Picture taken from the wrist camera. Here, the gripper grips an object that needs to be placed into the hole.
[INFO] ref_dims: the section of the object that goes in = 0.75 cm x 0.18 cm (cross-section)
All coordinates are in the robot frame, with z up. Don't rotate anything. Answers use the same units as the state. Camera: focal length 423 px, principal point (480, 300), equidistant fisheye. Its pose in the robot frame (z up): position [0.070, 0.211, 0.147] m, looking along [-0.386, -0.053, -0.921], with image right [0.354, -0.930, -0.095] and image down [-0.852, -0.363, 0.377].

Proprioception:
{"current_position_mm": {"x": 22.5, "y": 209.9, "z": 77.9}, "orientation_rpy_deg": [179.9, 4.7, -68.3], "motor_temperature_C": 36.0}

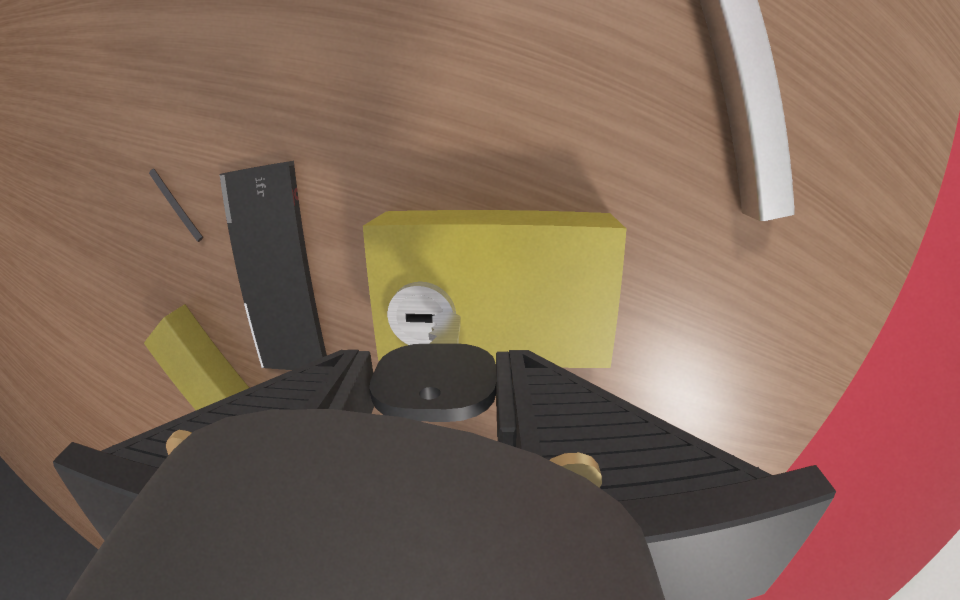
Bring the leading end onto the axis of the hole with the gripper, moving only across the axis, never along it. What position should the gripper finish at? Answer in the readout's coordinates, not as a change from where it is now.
{"x": 18.5, "y": 216.4, "z": 77.9}

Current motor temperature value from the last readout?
36.0 C
